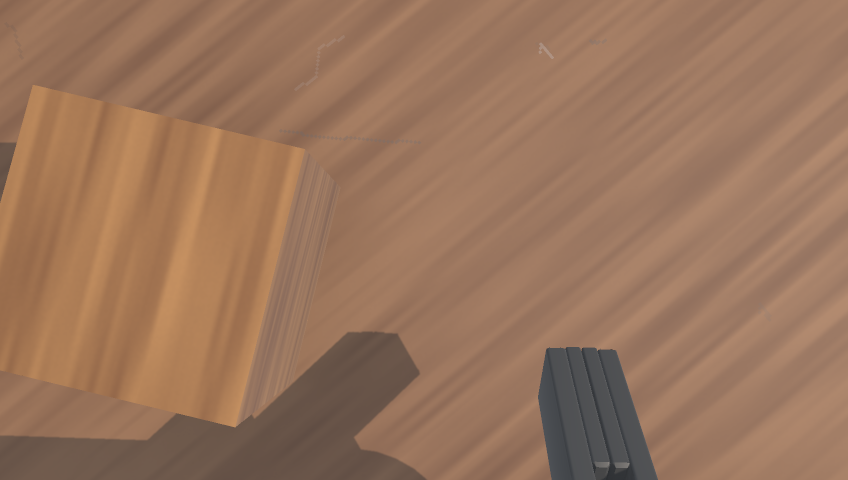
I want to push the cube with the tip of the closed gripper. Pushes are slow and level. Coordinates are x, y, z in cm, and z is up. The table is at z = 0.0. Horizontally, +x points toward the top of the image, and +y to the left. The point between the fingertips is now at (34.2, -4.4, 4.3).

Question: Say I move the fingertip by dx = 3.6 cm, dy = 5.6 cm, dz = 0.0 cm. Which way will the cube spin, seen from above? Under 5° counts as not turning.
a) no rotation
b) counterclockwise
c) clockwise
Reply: b

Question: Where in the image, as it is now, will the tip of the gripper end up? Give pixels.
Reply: (248, 163)
